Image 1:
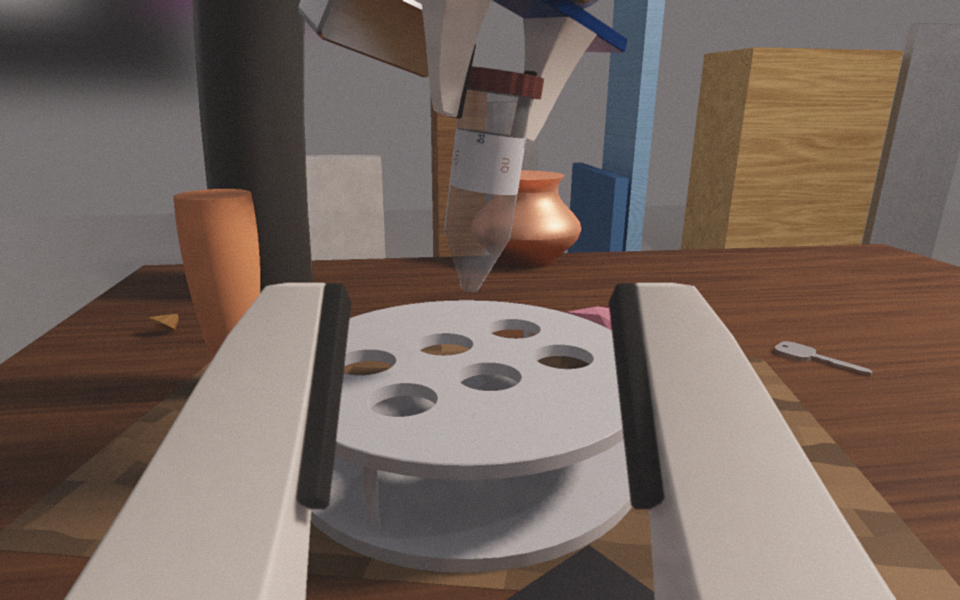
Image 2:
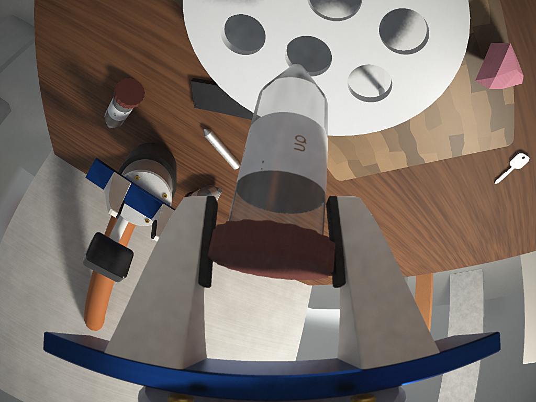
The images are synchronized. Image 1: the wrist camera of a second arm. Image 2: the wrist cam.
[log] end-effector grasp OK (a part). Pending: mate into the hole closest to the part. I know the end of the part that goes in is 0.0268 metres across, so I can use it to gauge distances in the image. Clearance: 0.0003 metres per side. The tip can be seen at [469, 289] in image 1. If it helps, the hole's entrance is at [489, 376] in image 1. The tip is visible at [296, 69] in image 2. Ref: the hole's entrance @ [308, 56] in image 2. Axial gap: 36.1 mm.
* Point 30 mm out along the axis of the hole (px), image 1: [490, 309]
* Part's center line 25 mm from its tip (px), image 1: [477, 230]
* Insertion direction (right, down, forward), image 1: [-0.01, 0.95, 0.32]
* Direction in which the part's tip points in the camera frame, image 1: [-0.14, 0.94, 0.30]
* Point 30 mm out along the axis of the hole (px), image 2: [299, 83]
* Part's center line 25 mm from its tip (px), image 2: [292, 106]
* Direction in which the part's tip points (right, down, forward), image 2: [0.14, -0.90, 0.42]
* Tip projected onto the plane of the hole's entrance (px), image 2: [307, 40]
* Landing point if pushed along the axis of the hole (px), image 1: [469, 368]

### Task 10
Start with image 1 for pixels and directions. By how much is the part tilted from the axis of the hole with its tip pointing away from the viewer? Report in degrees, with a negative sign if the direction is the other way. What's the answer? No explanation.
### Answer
-1

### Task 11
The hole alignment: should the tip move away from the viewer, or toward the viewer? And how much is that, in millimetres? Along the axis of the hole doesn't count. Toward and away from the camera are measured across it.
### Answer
Toward, 6.7 mm

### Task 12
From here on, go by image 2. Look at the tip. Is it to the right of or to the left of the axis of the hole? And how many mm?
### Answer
Left, 3.2 mm

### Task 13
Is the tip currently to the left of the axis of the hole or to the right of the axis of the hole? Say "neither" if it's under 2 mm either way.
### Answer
Left

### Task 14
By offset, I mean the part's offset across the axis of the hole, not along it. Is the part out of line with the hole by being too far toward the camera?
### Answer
Yes

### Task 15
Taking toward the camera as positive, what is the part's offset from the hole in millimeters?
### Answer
10.5 mm
